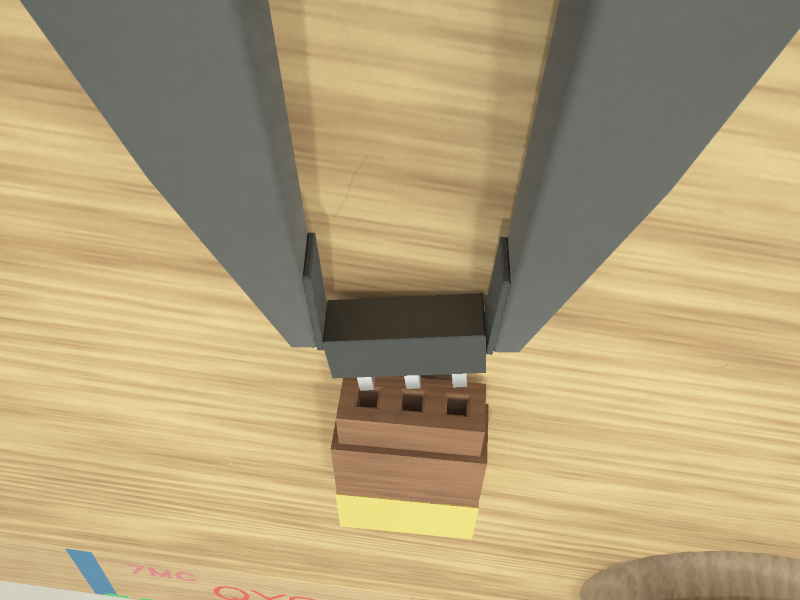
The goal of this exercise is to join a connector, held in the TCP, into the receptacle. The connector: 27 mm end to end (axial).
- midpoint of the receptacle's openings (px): (412, 400)
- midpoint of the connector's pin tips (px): (413, 382)
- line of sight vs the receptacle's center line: 32 deg

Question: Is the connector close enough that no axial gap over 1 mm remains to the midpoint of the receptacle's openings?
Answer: no
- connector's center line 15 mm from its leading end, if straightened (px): (414, 349)
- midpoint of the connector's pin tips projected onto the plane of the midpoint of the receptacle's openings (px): (412, 397)

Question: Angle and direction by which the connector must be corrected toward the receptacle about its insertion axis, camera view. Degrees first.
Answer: 4° clockwise

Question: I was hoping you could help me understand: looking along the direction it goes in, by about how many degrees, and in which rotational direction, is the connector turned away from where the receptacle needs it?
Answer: 4° counterclockwise

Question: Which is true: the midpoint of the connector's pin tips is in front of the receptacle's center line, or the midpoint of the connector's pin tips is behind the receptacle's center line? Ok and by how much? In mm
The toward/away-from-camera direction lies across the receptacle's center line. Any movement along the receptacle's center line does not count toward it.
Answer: 1.0 mm behind

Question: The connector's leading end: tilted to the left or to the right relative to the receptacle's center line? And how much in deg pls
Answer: 6 deg right

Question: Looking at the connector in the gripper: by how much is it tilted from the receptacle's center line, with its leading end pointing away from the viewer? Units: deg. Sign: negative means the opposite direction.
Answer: -1
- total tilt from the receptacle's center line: 6 deg
